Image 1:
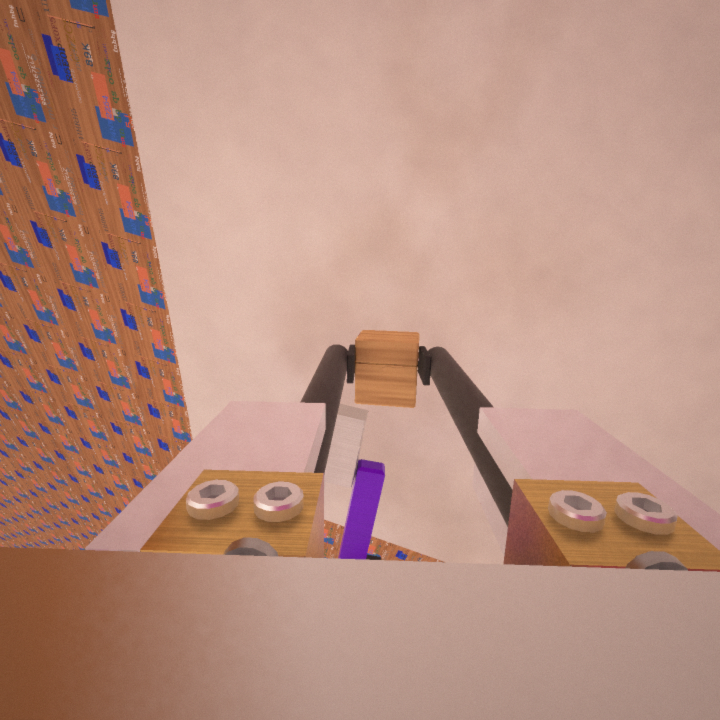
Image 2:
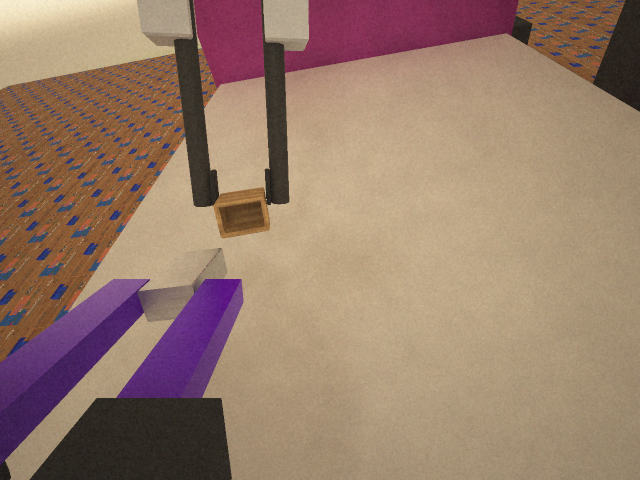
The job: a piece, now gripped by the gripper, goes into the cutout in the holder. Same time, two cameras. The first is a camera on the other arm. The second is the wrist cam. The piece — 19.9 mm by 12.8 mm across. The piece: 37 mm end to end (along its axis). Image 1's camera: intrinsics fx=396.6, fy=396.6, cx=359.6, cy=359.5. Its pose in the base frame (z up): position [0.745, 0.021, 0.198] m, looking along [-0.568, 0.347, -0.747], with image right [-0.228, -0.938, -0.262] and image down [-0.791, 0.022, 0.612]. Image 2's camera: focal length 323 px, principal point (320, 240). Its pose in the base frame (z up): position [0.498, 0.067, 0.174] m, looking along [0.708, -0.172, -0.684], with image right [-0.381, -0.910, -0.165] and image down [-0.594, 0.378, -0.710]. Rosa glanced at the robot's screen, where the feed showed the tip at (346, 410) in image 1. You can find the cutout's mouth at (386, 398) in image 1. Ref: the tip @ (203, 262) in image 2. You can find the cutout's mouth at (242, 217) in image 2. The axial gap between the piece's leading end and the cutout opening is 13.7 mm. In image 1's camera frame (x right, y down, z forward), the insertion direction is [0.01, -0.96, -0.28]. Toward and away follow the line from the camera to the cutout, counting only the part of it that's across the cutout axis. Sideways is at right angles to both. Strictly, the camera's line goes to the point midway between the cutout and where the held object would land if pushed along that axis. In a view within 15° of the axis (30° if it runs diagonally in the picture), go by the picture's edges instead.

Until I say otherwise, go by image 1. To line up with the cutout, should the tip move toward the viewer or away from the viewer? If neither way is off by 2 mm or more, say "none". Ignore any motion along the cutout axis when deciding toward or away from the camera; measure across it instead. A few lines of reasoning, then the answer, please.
Image 1: tip at (346, 410), cutout at (386, 398)
Image 2: tip at (203, 262), cutout at (242, 217)
Let g be the gap along the axis, d the offset away from image 1's camera, and s the offset to the right in image 1
s ≈ -17.9 mm
In image 1 it looks 6.7 mm out along the axis: 0.93 g - 0.37 d - 0.02 s = 6.7
In image 2 it looks 24.1 mm out along the axis: 0.27 g + 0.93 d - 0.25 s = 24.1
Solving: g = 13.6 mm, d = 17.1 mm
So: Toward
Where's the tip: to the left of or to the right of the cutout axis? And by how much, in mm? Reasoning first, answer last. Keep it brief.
Tip at (346, 410), cutout at (386, 398)
Gap along the axis ≈ 13.7 mm
Pushed straight in, it lands at (346, 383)
Its miss has a component of 39.9 px to the left
Scale that way ≈ 2.23 px/mm
Offset = 39.9 / 2.23 = 17.9 mm
So: 17.9 mm left
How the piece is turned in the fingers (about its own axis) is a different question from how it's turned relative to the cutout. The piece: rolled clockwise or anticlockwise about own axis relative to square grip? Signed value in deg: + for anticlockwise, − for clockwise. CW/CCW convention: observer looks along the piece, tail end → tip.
7
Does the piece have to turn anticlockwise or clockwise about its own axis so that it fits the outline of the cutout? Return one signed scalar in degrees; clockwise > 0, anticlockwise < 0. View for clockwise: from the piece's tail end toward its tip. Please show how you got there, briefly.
Across its tip, its midline runs from (326, 405) to (366, 415)
Matched to the cutout, that would run from (326, 405) to (366, 415)
So it's rolled about 0°
So: 0
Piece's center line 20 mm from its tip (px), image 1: (339, 447)
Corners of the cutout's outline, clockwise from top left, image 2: (218, 208), (260, 201), (265, 227), (224, 234)
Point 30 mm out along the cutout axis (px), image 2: (238, 237)
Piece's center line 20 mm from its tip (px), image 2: (187, 282)
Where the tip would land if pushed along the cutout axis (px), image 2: (208, 252)
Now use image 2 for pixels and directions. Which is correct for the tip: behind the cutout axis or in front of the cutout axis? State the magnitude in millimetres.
22.6 mm behind
